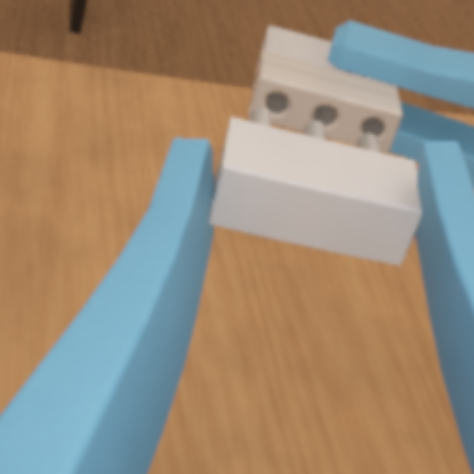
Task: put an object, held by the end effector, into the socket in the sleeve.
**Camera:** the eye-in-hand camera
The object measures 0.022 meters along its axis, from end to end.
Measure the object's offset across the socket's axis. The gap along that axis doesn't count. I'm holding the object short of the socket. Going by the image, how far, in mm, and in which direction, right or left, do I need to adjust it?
1.6 mm, right
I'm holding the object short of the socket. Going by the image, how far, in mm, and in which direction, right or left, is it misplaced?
1.6 mm, left
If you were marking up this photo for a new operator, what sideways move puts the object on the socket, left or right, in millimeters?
Right, 1.6 mm
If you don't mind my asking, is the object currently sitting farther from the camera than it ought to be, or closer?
closer
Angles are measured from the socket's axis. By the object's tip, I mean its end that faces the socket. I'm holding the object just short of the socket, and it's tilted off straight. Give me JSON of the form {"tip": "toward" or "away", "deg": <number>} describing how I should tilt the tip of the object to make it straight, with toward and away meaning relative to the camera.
{"tip": "away", "deg": 3}
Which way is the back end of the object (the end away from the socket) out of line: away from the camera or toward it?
Away from the camera
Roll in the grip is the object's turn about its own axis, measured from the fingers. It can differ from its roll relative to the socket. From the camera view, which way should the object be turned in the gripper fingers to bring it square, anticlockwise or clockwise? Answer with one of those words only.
anticlockwise
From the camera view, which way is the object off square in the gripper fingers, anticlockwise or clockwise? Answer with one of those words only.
clockwise
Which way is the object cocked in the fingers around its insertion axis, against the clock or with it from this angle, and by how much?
With the clock, 15°
